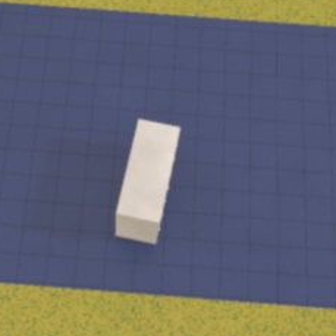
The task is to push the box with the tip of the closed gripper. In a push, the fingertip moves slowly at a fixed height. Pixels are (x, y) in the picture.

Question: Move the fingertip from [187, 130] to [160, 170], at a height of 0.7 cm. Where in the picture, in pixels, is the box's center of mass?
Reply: [147, 182]

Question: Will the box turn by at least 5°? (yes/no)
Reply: no
